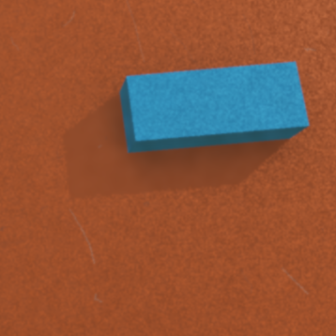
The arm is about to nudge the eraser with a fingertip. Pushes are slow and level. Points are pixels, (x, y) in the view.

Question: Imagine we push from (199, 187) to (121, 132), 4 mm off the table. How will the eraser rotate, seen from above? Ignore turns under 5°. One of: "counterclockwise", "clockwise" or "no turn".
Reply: clockwise
